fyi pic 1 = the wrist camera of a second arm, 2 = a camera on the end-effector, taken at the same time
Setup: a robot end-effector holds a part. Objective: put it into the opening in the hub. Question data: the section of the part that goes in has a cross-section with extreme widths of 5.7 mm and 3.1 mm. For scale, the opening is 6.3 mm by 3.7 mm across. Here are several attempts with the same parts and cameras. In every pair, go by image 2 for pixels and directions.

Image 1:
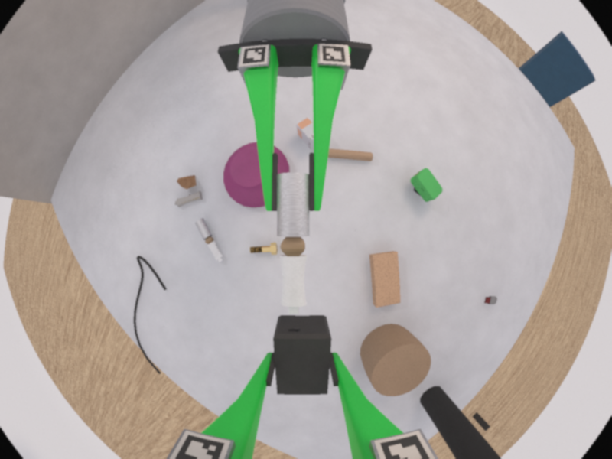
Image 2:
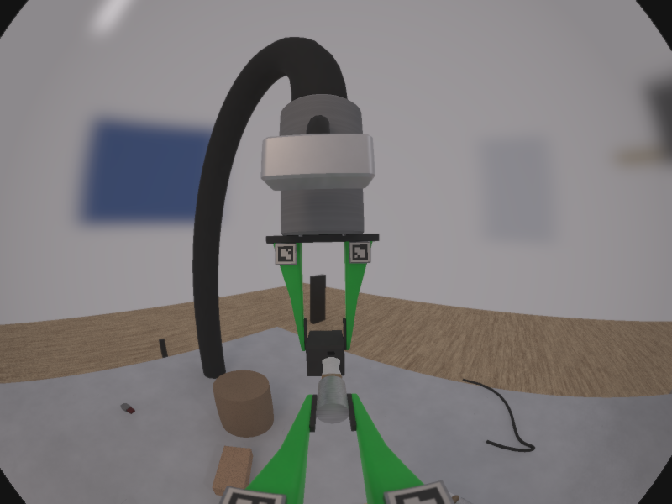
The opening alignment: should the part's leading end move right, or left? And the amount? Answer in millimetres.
0 mm
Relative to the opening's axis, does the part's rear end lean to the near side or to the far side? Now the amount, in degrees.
0 deg
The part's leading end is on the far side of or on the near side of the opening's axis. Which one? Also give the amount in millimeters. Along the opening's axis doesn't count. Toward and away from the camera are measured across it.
0 mm
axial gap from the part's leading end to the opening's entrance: 11 mm

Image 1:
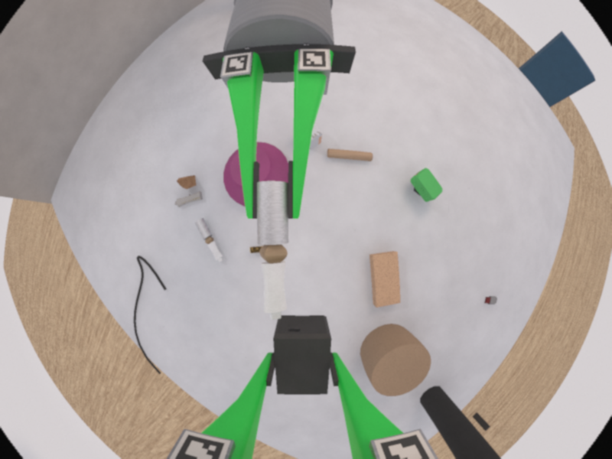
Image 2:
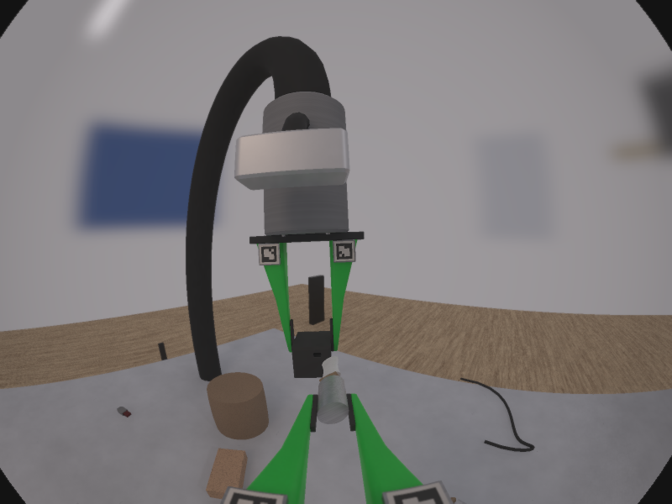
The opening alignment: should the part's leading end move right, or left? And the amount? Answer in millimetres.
left, 10 mm
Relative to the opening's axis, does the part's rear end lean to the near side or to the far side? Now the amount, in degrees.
0 deg
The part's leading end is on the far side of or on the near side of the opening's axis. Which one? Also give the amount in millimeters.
0 mm
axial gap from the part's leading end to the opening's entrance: 7 mm
